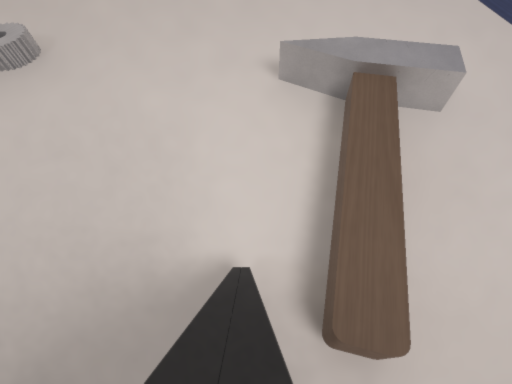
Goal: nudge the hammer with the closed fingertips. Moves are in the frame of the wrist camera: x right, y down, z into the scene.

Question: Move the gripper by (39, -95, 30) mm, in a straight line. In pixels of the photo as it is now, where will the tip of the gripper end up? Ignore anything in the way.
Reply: (317, 84)

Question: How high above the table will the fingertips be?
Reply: 37 mm

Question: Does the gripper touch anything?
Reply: No.
